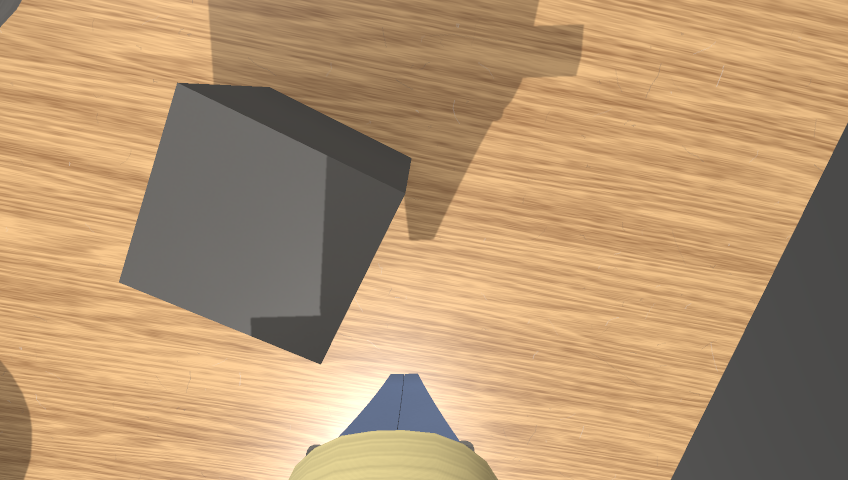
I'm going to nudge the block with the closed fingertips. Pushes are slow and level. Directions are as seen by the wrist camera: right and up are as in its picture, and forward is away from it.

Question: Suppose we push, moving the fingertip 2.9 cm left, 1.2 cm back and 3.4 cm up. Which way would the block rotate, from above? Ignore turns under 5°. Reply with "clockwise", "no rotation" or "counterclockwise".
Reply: clockwise

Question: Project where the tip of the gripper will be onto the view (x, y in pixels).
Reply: [318, 292]

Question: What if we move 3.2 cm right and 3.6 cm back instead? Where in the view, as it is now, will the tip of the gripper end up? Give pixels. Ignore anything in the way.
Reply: [509, 419]
